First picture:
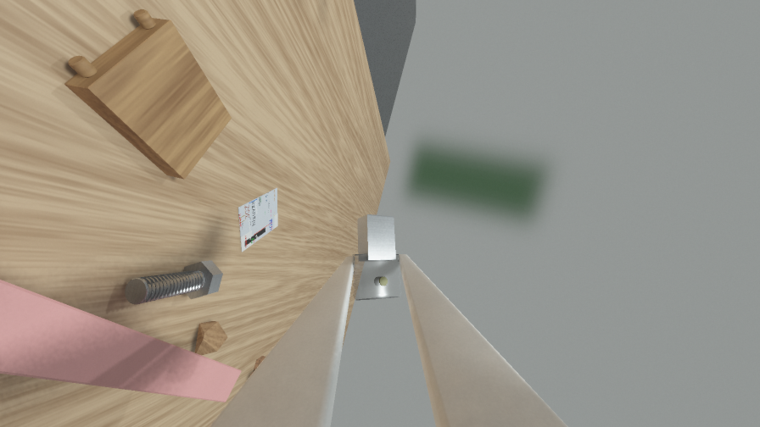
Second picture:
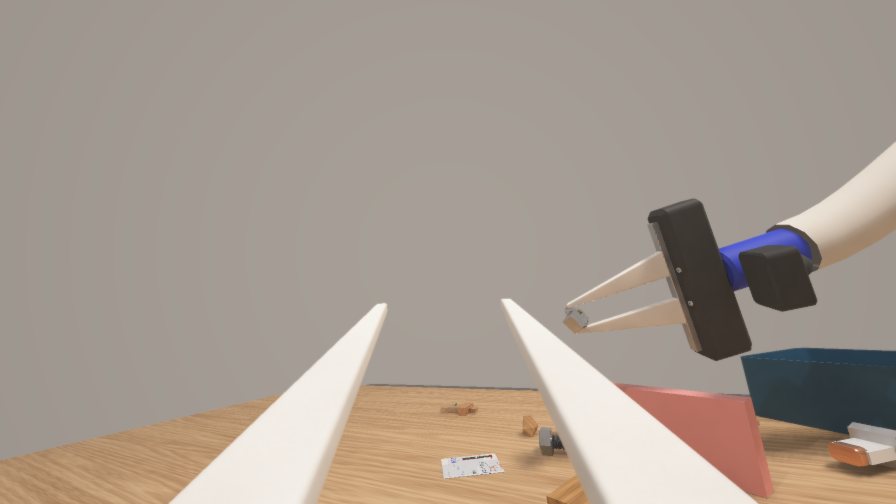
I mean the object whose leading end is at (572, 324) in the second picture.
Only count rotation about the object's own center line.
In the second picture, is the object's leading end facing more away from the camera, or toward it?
Toward
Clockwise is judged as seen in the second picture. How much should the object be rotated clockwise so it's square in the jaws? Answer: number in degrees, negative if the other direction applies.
29
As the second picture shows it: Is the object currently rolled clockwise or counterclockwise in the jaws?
Counterclockwise
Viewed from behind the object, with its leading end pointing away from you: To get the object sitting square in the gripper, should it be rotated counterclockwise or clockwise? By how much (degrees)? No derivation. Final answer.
29 degrees counterclockwise
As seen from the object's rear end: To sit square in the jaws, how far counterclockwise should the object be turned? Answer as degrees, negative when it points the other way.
29
